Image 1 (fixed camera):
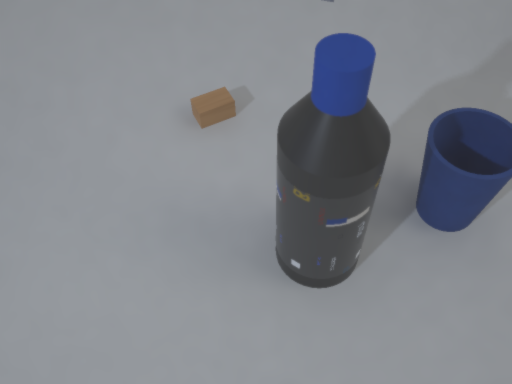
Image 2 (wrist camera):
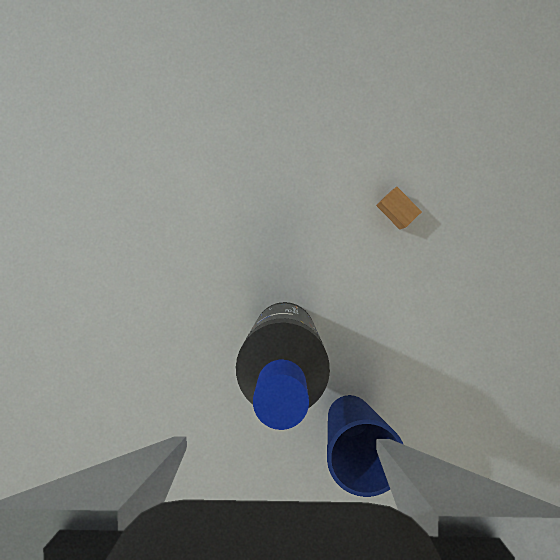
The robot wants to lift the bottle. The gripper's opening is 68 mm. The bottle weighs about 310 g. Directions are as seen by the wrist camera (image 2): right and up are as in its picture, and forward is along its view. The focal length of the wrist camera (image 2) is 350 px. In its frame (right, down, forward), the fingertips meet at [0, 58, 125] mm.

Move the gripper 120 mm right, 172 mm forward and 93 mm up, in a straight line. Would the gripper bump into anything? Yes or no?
No

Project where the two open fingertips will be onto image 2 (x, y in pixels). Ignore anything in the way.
[381, 239] and [462, 239]

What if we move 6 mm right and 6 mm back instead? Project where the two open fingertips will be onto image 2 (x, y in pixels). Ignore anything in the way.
[198, 450] and [398, 453]

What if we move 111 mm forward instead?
[230, 366] and [331, 366]

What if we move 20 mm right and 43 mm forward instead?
[252, 400] and [394, 402]

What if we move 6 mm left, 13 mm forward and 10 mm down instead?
[180, 451] and [353, 453]
